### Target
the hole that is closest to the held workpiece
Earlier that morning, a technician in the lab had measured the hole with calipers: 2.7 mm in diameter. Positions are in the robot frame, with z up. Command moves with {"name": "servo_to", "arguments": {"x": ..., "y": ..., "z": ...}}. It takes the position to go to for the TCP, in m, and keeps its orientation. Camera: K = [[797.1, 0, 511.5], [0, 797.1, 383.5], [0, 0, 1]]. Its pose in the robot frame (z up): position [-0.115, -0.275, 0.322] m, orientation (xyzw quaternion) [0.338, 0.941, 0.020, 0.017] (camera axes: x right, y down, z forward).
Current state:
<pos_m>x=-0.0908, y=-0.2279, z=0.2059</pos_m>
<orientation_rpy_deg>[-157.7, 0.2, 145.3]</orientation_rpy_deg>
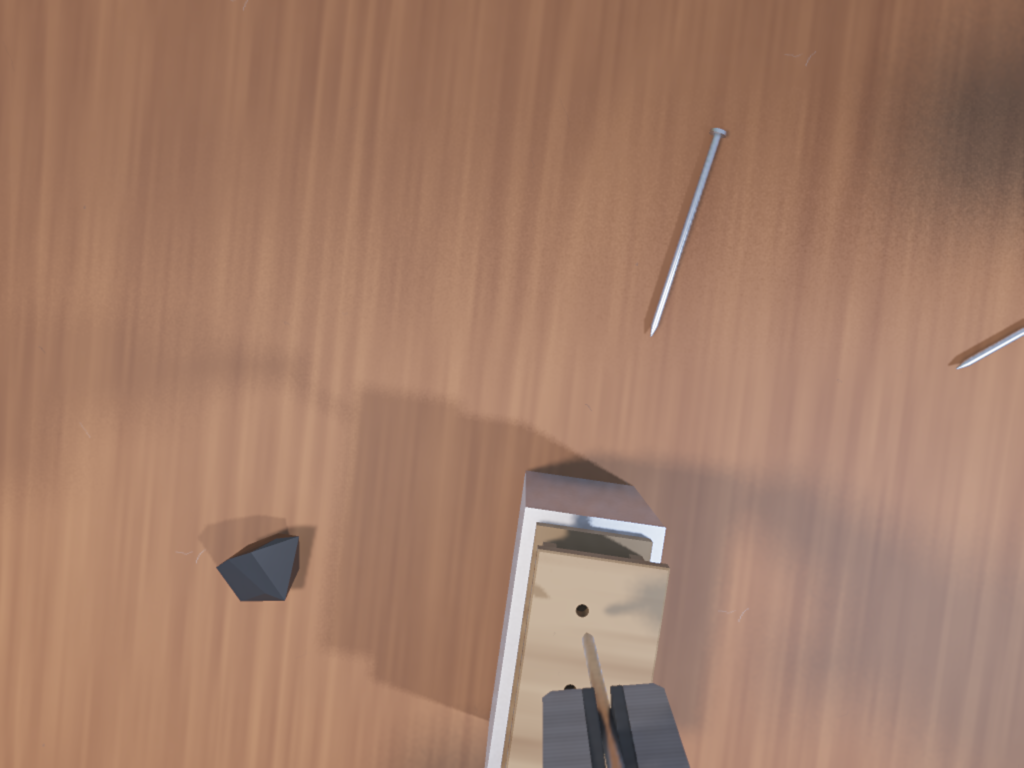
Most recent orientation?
[-157.7, 0.2, 145.3]
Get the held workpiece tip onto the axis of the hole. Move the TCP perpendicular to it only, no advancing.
{"name": "servo_to", "arguments": {"x": -0.0913, "y": -0.2286, "z": 0.2059}}
